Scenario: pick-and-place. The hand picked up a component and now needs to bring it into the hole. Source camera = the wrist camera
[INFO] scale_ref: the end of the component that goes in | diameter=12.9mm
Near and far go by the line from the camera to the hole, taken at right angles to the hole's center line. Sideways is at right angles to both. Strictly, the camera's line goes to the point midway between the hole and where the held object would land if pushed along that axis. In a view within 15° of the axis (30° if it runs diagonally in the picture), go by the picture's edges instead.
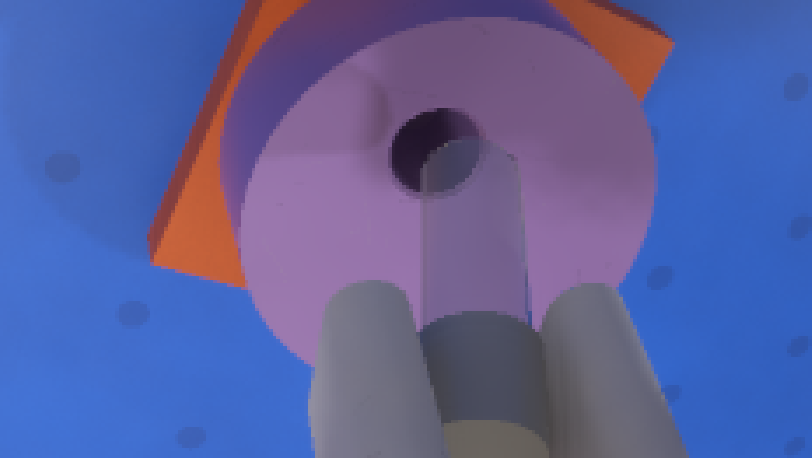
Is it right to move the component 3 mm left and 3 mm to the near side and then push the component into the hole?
No. That move goes the wrong way. Tilt the component's back end 20° right and 7° to the near side, pivoting on its tip. Move the component 3 mm left and 3 mm to the far side. Then push it straight in.
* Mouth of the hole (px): [437, 154]
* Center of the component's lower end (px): [470, 170]
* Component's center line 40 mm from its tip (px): [478, 434]
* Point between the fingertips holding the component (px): [463, 352]
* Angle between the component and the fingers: 14°
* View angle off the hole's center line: 34°
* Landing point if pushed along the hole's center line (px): [444, 127]
